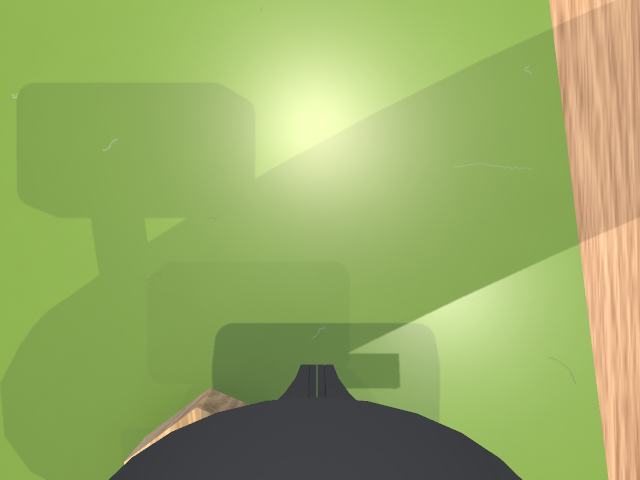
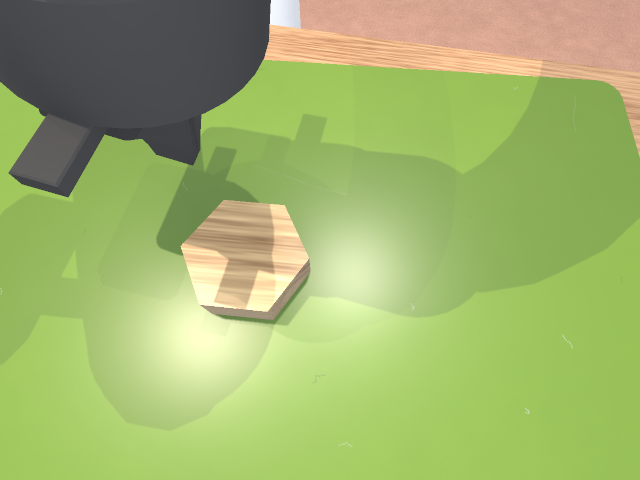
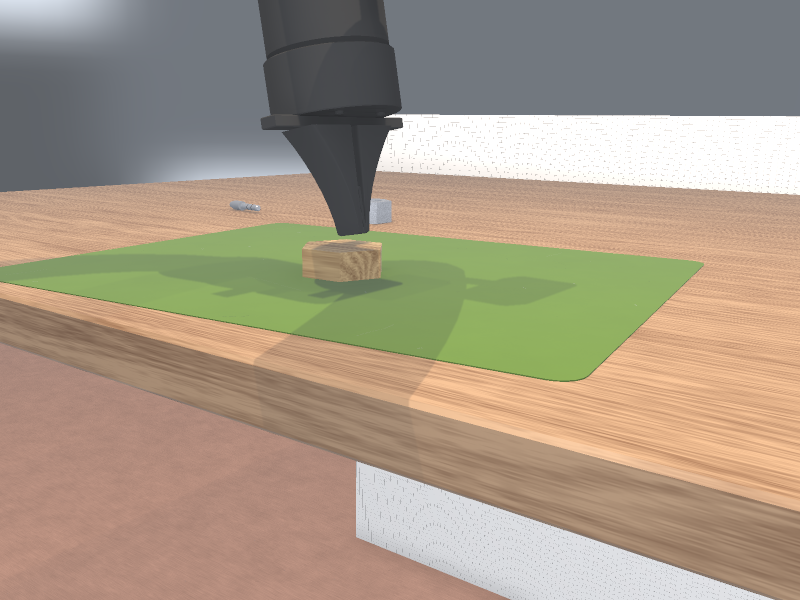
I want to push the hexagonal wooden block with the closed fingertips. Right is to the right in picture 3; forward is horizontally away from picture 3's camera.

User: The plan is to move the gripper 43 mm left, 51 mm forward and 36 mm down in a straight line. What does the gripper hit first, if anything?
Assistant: The hexagonal wooden block
